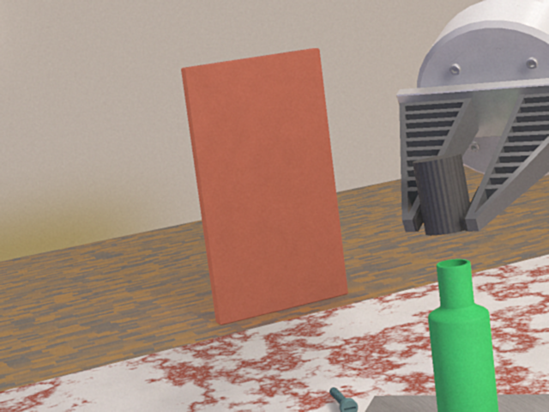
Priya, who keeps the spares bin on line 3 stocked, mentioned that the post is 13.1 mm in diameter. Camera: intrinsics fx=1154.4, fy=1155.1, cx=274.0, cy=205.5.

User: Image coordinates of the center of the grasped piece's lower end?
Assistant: (449, 230)
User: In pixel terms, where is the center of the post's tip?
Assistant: (453, 263)
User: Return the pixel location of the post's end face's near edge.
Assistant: (453, 267)
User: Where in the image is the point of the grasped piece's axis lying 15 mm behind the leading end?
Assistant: (442, 192)
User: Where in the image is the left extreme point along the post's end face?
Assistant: (436, 264)
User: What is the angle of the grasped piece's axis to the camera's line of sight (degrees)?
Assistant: 82
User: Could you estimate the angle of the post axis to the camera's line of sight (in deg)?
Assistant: 76
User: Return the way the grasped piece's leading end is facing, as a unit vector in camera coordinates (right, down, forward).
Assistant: [0.19, 0.98, 0.09]
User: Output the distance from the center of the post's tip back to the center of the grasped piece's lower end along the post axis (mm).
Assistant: 12.9
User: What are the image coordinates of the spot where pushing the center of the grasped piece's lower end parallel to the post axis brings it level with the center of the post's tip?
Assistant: (453, 263)
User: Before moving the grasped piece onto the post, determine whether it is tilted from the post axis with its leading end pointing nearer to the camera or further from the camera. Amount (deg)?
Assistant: 5° nearer
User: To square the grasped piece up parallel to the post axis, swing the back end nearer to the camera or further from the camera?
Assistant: nearer
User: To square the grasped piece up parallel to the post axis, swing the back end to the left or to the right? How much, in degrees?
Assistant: 4° right
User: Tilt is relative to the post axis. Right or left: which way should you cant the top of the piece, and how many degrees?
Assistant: Right, 4 degrees
